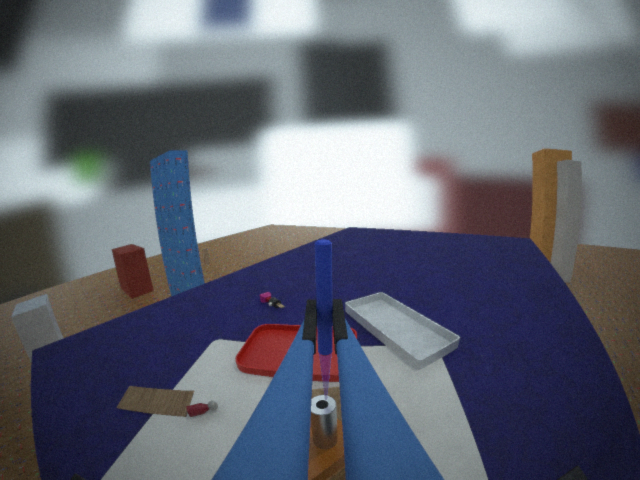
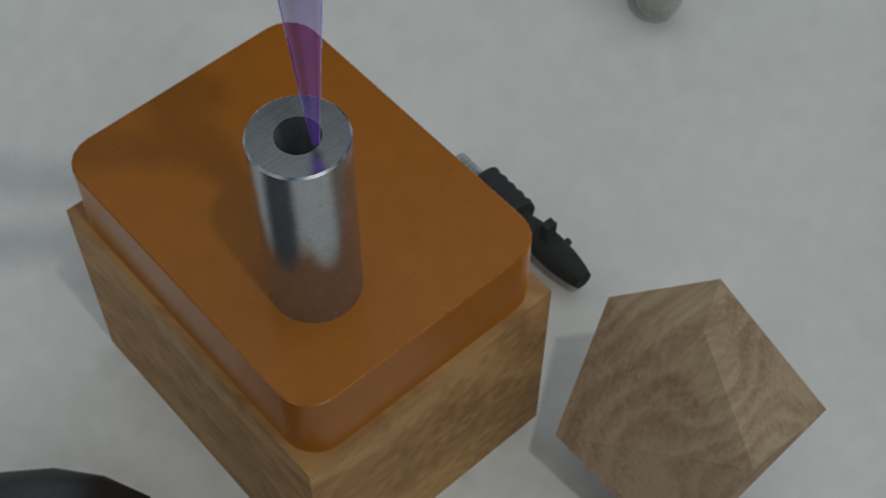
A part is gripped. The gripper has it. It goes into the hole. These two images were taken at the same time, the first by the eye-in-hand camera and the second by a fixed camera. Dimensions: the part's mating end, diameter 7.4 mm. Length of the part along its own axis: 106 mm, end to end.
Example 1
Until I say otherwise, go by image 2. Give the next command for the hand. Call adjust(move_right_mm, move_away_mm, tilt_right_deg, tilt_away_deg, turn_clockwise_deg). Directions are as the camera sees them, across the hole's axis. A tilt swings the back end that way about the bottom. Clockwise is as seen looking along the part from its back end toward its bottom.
adjust(-2.7, 3.0, 0, 2, 0)
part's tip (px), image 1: (325, 399)
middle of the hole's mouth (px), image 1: (322, 404)
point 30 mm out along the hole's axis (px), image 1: (319, 372)
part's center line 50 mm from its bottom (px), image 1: (325, 339)
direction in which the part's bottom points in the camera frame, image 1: [0.03, 0.98, 0.21]
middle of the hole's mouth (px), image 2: (297, 135)
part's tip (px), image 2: (315, 142)
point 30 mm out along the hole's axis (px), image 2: (282, 9)
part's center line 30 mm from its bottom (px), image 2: (302, 20)
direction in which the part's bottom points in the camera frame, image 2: [-0.01, 0.53, 0.85]
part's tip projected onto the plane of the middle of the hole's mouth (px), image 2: (315, 147)
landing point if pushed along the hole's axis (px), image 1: (326, 400)
